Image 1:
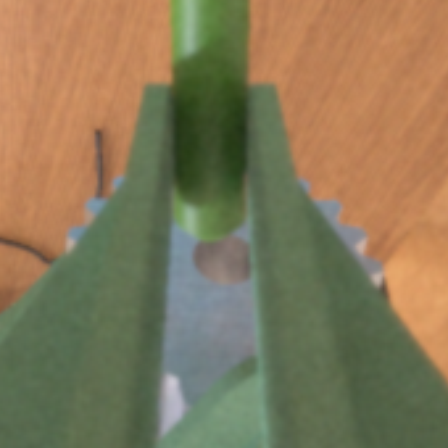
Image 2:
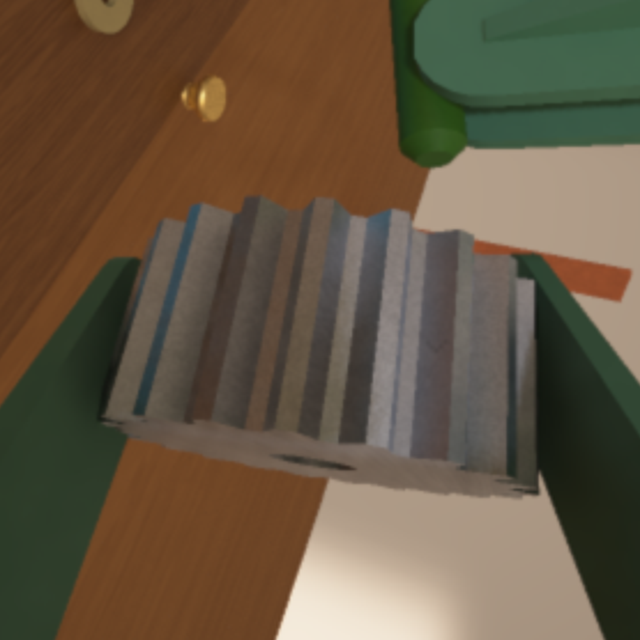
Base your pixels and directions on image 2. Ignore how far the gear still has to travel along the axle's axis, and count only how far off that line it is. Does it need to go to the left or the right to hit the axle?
right
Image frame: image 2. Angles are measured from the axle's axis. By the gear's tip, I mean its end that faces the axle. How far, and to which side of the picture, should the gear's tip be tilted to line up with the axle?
9° to the left
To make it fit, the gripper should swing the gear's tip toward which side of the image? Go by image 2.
Left
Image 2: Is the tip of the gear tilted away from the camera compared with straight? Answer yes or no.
yes
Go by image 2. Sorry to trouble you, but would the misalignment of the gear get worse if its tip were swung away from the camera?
Yes
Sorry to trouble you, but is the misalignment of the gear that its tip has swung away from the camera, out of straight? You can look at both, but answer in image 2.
Yes
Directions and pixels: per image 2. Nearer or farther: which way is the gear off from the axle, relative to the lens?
Farther
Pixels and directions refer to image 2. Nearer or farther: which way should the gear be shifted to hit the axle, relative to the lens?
Nearer
